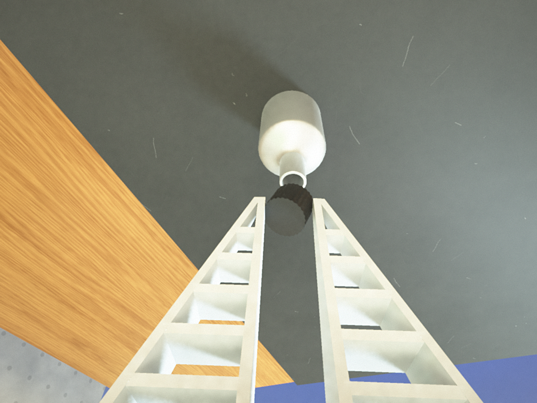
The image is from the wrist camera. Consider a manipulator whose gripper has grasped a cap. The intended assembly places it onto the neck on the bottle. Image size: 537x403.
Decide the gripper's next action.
Tilt the cap's rear end 18° right and 12° farther from the camera, pivoting on its leading end. Then push it straight on.
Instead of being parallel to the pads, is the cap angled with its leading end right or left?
Right
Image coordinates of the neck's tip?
(292,182)
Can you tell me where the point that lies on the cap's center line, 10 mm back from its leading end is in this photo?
(286,213)
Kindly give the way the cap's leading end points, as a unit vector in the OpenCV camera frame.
[0.36, -0.46, 0.81]
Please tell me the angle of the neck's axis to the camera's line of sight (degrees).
37
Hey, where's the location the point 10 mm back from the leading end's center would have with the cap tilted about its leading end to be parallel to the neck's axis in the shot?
(294,217)
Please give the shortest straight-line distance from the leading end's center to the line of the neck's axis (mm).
0
